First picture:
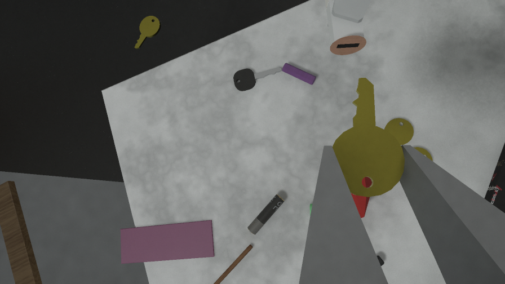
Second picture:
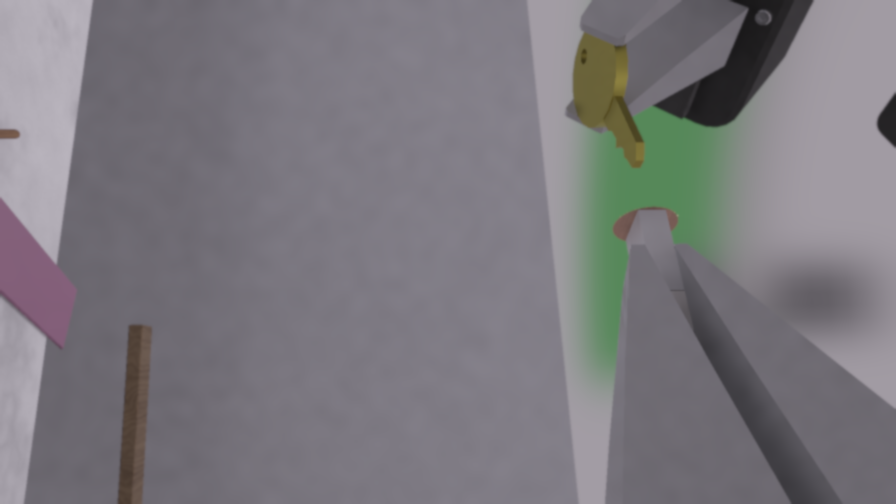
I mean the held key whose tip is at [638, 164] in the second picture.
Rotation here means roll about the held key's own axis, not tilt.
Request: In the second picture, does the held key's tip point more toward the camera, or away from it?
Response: Toward

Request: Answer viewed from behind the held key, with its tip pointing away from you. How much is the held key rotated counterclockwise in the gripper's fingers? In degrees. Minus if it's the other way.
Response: 9
